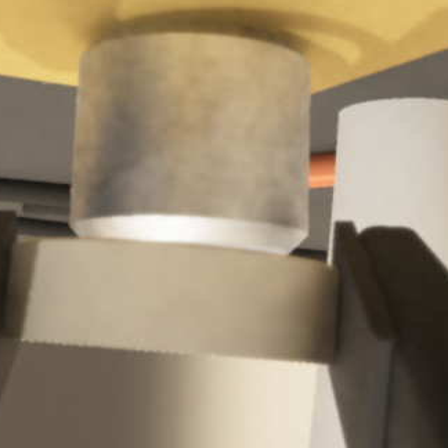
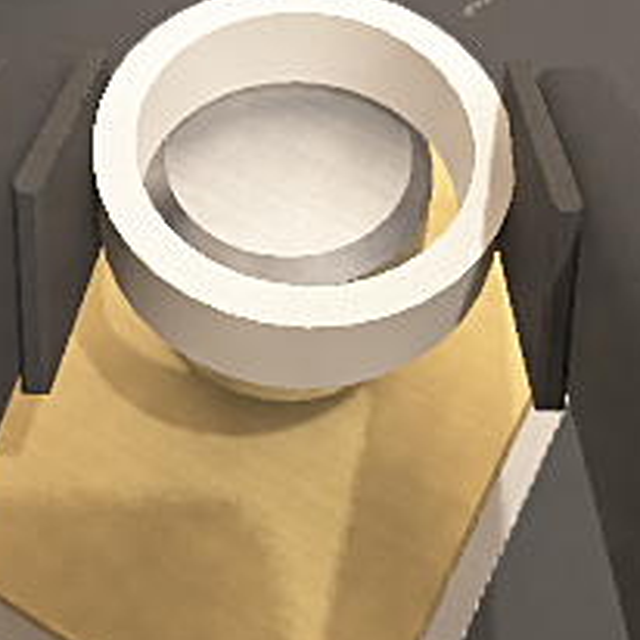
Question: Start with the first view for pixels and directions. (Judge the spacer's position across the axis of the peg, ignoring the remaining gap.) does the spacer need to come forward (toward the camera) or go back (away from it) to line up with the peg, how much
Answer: back, 6.7 mm
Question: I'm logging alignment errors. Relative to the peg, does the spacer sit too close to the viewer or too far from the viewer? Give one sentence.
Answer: It sits too close to the viewer.
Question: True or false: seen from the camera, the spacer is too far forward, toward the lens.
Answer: True
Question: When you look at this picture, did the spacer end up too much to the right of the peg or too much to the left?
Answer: left
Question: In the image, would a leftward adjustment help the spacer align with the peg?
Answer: No
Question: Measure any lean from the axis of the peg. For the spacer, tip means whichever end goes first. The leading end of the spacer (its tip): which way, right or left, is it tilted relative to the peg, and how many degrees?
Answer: Right, 2°
